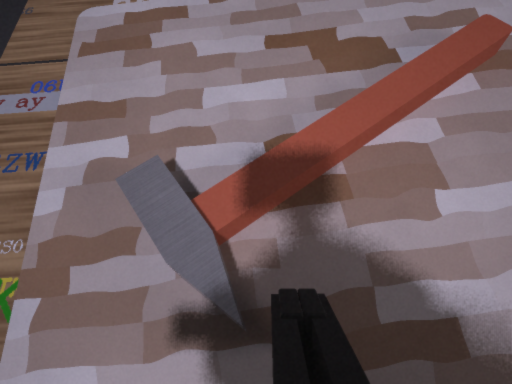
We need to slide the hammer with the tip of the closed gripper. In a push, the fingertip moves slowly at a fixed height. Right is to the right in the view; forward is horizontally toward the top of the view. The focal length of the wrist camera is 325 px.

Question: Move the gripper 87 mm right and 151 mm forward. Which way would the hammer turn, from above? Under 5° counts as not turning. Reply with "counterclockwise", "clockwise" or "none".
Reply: counterclockwise

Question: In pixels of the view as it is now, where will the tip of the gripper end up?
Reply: [431, 43]
